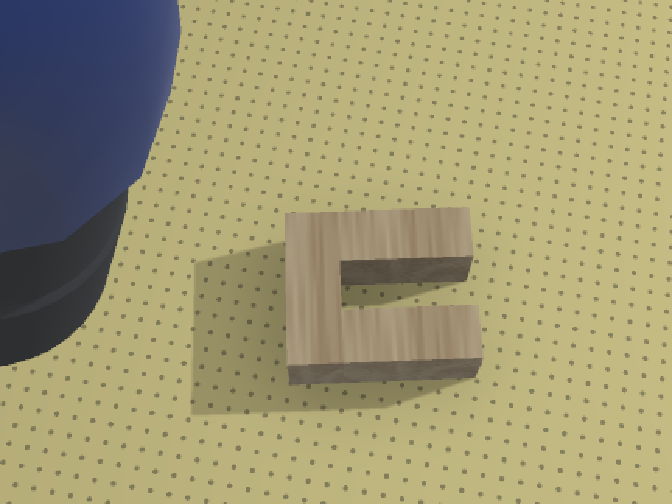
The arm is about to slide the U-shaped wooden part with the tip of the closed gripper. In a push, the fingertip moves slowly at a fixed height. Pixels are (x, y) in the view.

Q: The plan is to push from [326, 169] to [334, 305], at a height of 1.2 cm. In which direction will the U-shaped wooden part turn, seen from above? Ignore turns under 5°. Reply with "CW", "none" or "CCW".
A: CCW
